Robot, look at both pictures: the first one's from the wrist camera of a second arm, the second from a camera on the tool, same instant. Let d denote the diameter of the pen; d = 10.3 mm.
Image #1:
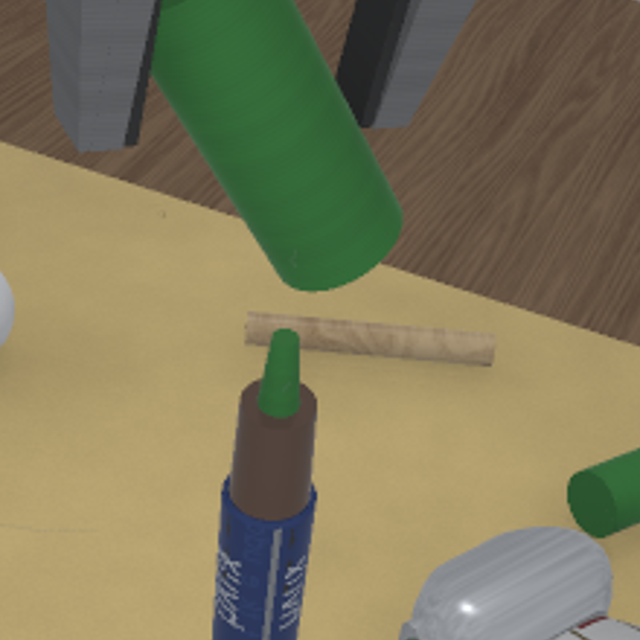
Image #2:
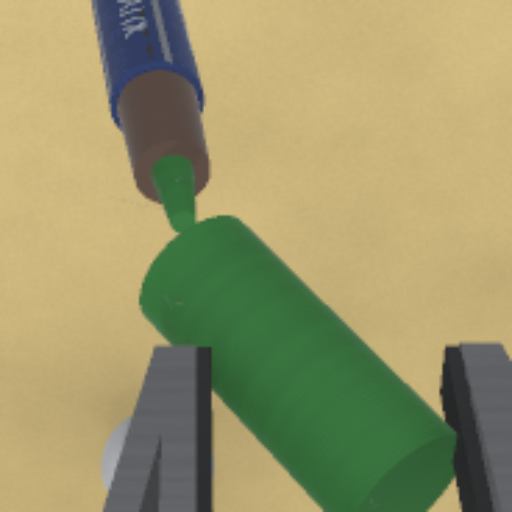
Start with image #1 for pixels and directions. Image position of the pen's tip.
(285,337)
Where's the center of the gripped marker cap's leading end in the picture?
(339,241)
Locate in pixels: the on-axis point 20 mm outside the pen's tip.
(301,186)
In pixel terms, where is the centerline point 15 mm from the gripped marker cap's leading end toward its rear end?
(275,129)
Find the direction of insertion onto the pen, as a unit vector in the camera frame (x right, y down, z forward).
[-0.07, 0.67, 0.73]
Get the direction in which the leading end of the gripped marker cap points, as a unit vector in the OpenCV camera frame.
[0.44, 0.56, 0.70]
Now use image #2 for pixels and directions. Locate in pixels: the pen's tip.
(183,222)
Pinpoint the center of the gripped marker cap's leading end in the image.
(193,269)
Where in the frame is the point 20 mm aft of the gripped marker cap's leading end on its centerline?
(314,394)
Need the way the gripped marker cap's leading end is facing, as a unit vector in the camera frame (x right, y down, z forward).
[-0.59, -0.64, 0.49]
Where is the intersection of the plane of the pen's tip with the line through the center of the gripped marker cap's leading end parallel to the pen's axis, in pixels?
(172,173)
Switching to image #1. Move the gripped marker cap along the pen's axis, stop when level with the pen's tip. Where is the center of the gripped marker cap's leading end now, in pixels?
(322,372)
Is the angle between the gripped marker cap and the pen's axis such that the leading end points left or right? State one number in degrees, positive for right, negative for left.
29
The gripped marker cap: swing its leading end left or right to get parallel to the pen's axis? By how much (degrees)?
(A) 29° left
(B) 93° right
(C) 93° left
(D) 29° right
A
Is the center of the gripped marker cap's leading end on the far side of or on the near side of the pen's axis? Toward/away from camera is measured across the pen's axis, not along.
near side
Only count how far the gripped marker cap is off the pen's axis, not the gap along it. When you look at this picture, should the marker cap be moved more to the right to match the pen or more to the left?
left
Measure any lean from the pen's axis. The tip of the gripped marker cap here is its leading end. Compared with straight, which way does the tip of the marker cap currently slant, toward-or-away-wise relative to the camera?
Away from the camera
